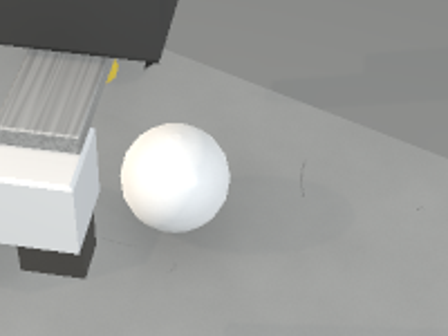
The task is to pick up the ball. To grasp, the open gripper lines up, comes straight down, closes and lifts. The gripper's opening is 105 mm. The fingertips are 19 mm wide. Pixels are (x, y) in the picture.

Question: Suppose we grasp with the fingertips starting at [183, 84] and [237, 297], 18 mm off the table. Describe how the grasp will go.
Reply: It's held firmly, and lifts cleanly.
